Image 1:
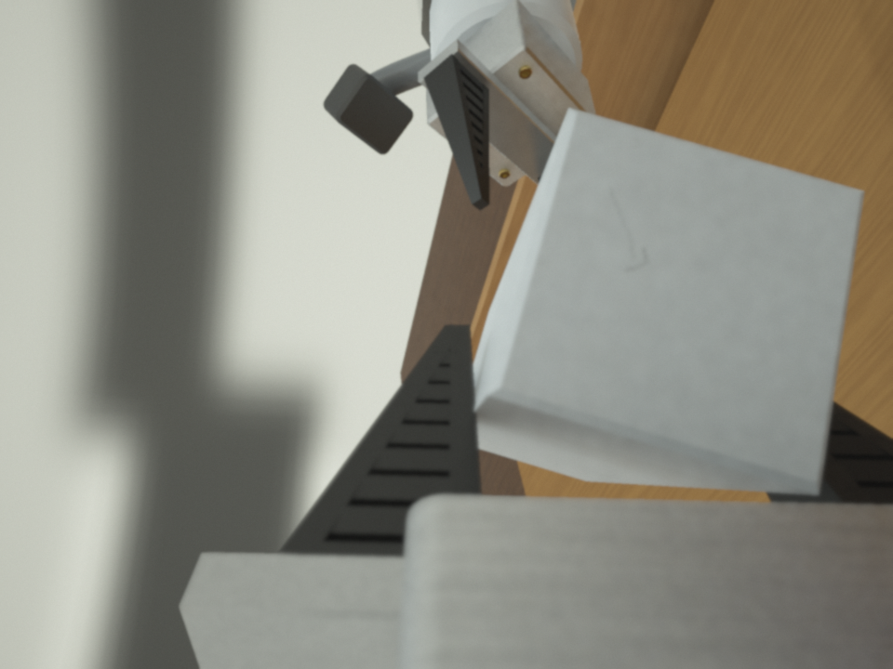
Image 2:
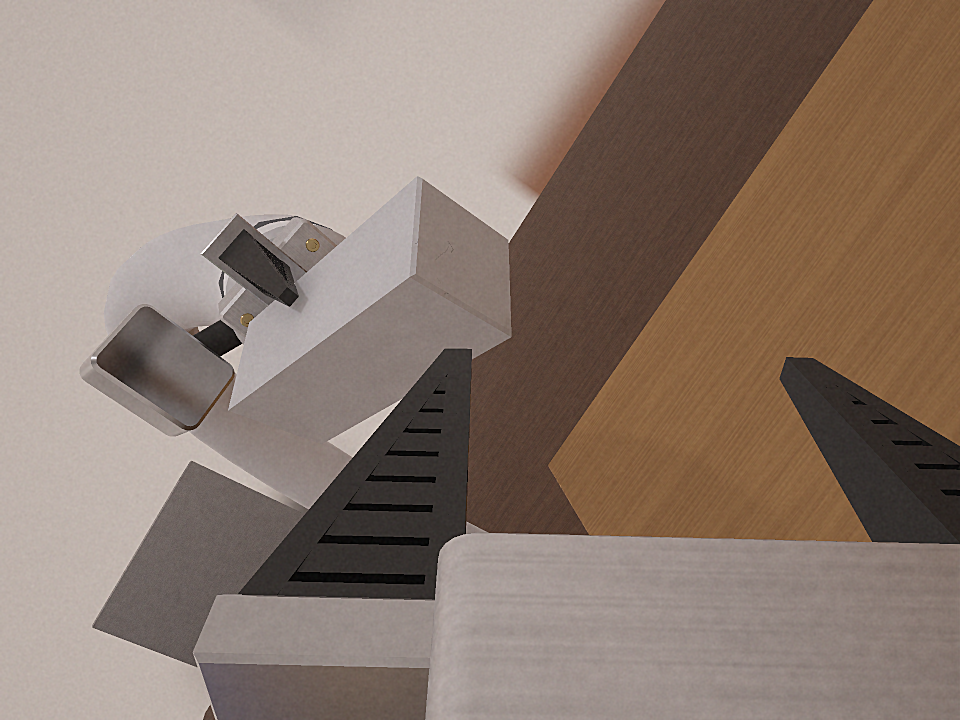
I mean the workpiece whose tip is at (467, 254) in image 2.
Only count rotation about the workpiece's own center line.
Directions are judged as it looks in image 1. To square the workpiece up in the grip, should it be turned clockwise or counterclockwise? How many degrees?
15.2° counterclockwise
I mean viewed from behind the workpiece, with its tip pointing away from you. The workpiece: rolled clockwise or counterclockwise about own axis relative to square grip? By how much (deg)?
15.2° clockwise
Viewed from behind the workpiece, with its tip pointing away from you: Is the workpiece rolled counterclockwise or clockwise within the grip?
clockwise
